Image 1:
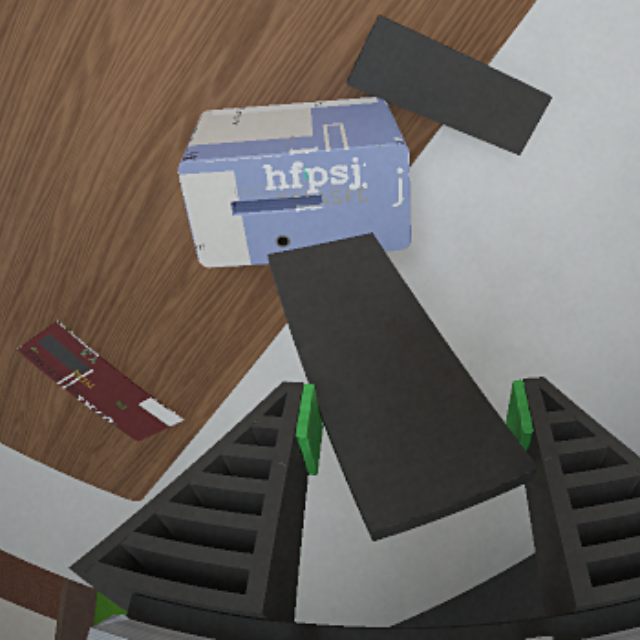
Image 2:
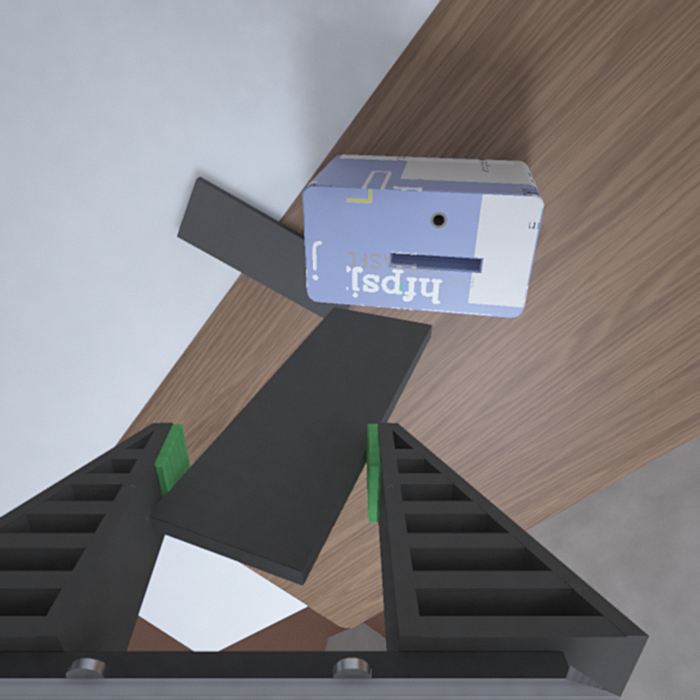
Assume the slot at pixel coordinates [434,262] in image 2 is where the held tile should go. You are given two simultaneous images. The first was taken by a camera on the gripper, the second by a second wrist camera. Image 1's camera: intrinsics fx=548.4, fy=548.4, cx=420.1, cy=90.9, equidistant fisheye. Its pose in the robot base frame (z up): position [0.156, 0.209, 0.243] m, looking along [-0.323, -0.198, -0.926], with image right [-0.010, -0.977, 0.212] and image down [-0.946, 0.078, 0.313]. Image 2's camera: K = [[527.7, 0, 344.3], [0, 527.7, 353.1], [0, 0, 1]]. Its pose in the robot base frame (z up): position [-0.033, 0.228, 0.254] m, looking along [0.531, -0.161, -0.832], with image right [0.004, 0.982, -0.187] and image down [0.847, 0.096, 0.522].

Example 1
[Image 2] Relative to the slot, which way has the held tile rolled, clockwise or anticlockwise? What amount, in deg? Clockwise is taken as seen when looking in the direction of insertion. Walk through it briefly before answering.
Across its tip, its midline runs from (334, 312) to (431, 330)
Matched to the slot, that would run from (334, 312) to (431, 330)
So it's rolled about 0°
=> 0°
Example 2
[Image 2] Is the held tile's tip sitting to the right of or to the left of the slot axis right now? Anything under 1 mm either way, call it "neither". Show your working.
Tip at (381, 321), slot at (434, 262)
Gap along the axis ≈ 41.2 mm
Pushed straight in, it lands at (394, 273)
Its miss has a component of 37.2 px to the left
Scale that way ≈ 2.51 px/mm
Offset = 37.2 / 2.51 = 14.8 mm
=> Left
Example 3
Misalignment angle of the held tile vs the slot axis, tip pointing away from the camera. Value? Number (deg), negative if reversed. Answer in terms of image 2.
-2
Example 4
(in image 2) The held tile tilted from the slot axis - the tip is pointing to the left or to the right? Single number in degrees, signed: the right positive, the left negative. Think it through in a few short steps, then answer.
Tip at (381, 321)
50 mm back along its center line: (322, 405)
If it were straight, that would be at (357, 411)
The difference has a component of 35.7 px to the left
At about 3.76 px/mm, that's 35.7 / 3.76 = 9.5 mm
Its back end leans asin(9.5 / 50) = 11° that way, so its tip points to the right
=> 11
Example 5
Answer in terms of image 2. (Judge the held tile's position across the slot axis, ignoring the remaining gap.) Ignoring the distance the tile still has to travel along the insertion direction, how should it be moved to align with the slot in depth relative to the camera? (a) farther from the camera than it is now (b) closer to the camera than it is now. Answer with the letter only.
b
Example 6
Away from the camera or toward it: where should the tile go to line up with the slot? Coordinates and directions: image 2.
Toward it
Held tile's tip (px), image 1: (321, 249)
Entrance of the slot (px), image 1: (277, 205)
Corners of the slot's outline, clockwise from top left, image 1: (232, 203), (321, 195), (323, 207), (234, 214)
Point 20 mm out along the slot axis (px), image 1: (276, 233)
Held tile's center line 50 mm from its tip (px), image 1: (372, 352)
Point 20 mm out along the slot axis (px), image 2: (432, 283)
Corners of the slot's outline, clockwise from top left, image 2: (390, 253), (481, 259), (480, 271), (389, 265)
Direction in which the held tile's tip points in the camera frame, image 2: [0.37, -0.50, 0.78]
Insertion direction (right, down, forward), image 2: [0.19, -0.52, 0.83]
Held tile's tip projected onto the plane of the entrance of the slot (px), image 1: (315, 188)
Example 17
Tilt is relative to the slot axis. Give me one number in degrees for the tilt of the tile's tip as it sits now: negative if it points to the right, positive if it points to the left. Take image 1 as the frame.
+11°
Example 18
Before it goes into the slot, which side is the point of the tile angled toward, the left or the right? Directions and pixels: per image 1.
It's angled toward the left.
